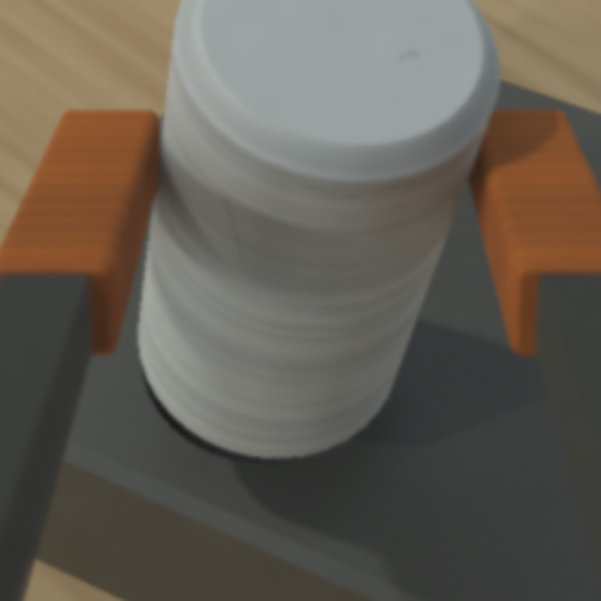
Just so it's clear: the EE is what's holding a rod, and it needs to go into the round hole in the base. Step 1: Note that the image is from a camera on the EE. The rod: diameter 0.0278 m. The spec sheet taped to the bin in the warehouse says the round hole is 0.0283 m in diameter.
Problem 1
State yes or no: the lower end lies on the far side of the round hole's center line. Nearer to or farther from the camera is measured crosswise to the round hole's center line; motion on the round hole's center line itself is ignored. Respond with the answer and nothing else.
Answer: No
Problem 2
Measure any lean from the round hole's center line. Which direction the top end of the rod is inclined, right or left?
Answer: It is inclined to the right.
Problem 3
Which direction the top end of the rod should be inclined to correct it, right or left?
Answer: It should be inclined to the left.
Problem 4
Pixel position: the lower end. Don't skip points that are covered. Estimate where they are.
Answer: (267, 346)
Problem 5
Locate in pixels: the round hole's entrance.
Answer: (265, 347)
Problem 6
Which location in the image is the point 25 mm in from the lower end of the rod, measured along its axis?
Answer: (299, 211)
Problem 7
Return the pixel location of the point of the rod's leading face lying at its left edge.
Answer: (156, 343)
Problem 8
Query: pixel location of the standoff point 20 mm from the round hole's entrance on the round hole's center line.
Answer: (261, 248)
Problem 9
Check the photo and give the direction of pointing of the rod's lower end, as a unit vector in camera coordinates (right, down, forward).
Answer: [-0.14, 0.66, 0.74]
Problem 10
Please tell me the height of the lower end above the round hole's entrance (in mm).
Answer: 8
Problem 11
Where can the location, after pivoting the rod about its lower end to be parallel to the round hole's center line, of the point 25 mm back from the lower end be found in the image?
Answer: (261, 211)
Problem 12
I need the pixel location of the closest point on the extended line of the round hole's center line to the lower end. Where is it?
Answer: (264, 309)
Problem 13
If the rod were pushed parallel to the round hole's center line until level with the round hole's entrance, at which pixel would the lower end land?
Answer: (269, 383)
